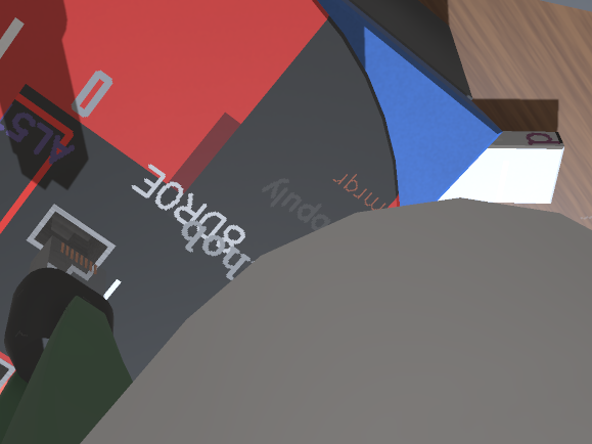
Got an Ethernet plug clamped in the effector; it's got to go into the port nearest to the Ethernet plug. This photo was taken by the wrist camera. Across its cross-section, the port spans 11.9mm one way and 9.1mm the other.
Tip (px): (68, 266)
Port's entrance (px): (71, 242)
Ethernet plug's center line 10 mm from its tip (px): (65, 293)
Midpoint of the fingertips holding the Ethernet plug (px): (57, 343)
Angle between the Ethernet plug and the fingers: 4.5 deg

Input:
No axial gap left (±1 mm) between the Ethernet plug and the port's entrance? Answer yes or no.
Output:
No
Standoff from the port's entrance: 10 mm
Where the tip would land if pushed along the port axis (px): (70, 242)
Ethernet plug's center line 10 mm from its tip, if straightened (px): (66, 291)
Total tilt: 2.6 deg
